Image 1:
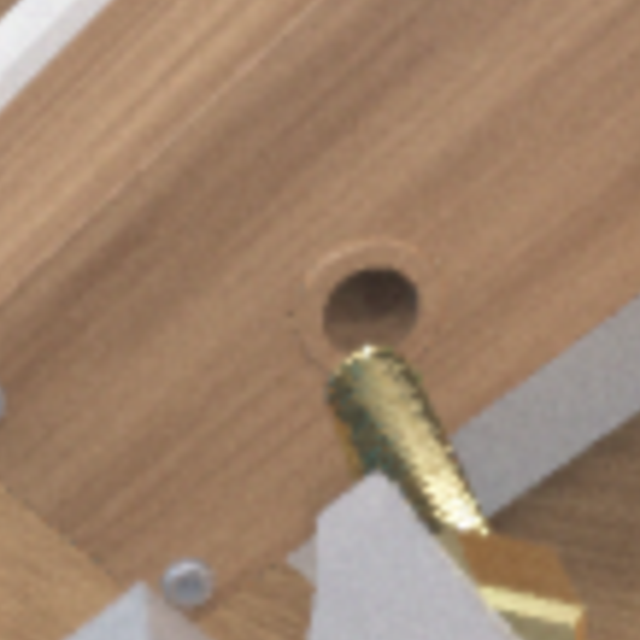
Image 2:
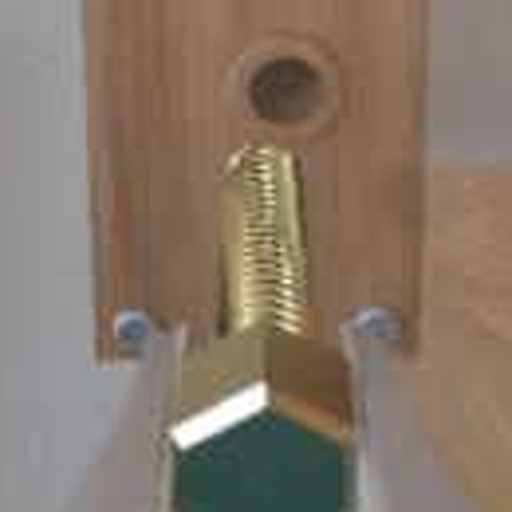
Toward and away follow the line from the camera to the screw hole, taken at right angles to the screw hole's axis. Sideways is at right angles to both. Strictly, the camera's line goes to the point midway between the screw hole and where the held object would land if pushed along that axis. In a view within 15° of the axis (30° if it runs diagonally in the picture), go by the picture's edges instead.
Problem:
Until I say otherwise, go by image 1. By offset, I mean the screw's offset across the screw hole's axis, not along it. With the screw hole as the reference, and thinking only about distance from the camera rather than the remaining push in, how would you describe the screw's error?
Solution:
Closer to the camera than the target
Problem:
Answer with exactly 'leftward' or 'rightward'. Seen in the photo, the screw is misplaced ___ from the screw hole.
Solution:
leftward
